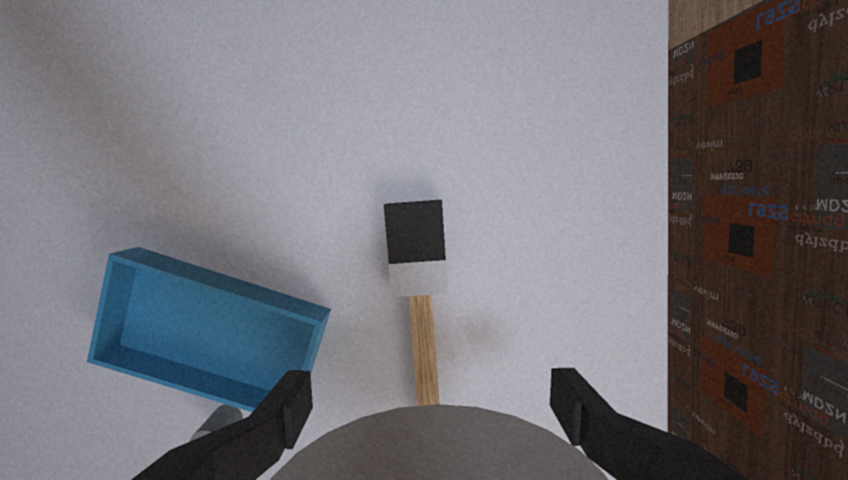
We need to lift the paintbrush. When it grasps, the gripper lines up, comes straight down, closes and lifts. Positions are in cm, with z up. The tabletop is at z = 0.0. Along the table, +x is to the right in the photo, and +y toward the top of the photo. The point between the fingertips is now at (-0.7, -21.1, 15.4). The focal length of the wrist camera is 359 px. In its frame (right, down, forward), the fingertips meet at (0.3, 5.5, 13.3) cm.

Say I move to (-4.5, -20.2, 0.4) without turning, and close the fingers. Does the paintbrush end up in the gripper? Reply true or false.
false

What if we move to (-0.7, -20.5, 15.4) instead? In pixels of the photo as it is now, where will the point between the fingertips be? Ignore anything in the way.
(431, 374)

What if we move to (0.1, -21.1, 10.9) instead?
(443, 335)

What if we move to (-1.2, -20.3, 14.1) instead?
(417, 351)

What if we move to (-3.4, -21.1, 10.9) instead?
(374, 336)
